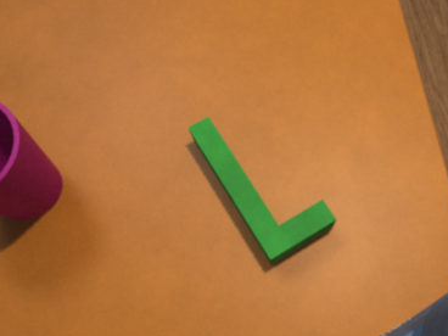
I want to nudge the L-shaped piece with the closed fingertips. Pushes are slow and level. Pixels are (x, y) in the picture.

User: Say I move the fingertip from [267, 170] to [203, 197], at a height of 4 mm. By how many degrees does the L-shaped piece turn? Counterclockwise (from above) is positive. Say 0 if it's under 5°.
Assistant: 36
